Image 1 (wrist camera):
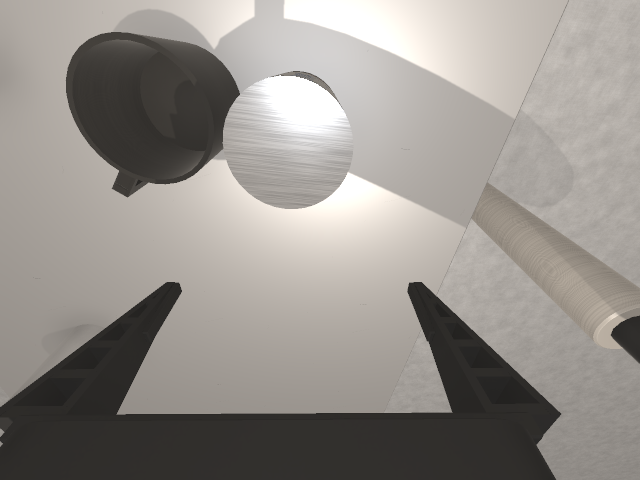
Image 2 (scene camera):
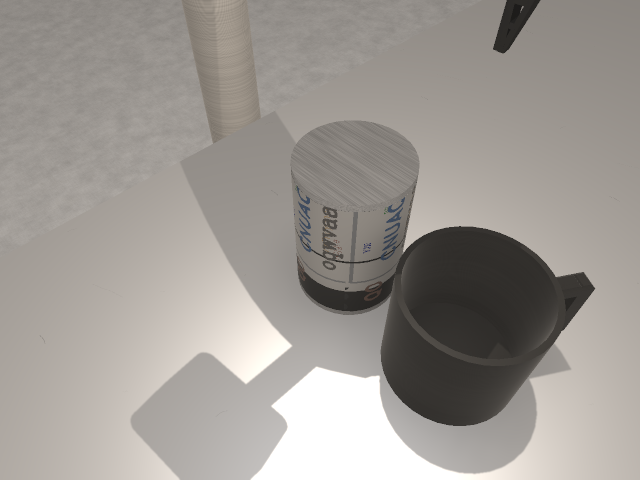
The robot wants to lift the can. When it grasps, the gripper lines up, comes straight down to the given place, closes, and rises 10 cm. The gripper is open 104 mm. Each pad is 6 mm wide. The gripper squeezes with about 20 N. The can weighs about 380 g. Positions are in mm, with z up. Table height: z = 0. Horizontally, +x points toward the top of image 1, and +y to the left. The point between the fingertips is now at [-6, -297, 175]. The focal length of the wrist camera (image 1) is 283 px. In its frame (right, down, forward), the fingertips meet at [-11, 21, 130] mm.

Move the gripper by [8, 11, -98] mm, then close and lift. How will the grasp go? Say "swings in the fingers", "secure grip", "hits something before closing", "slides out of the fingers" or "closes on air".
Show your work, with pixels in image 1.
Open fingertips: [217, 189] and [358, 189]
Their height above the table: 77 mm
Way in: clear.
The fingers overlap it by 33 mm from their tips.
They meet a corner or a slope.
That's too steep for friction to hold.
Answer: slides out of the fingers
